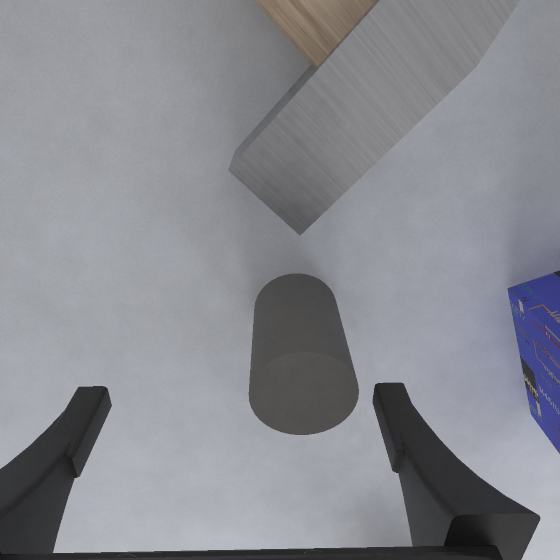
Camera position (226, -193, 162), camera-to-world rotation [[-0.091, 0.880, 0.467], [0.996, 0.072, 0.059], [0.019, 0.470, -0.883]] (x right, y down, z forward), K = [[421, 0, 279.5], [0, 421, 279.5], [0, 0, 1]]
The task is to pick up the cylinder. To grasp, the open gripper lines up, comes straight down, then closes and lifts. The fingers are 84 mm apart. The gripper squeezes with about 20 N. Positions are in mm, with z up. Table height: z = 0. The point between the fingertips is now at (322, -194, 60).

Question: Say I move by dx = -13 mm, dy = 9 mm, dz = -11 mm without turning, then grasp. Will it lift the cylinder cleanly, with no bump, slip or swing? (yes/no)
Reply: no

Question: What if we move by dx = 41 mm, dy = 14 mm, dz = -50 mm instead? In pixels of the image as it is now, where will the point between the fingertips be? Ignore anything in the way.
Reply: (274, 386)

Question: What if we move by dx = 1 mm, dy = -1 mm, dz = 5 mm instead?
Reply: (239, 407)

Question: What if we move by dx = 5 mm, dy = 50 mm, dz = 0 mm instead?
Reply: (393, 413)

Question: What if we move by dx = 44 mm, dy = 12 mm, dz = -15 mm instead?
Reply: (269, 451)

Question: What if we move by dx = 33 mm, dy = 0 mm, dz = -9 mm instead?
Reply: (239, 443)

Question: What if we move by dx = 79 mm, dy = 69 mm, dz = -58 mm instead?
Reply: (369, 435)
